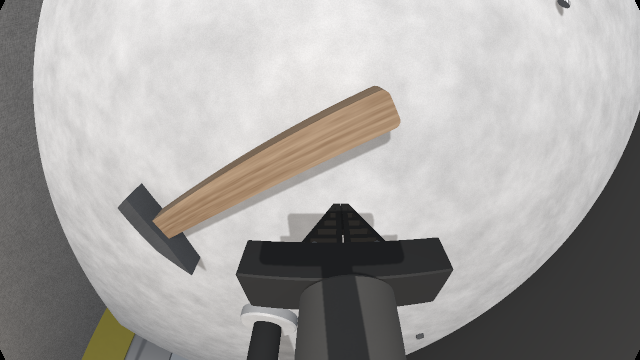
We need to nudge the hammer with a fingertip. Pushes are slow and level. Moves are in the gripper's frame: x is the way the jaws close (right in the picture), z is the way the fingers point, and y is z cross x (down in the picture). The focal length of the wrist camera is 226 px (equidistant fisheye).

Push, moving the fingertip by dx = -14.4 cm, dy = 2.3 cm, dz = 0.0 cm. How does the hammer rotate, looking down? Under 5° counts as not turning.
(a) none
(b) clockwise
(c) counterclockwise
c

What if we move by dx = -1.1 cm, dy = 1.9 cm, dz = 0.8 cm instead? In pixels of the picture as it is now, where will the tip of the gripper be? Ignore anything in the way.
(325, 218)

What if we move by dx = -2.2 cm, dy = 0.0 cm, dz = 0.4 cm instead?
(312, 203)

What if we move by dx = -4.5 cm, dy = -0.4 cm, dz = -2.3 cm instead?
(276, 221)
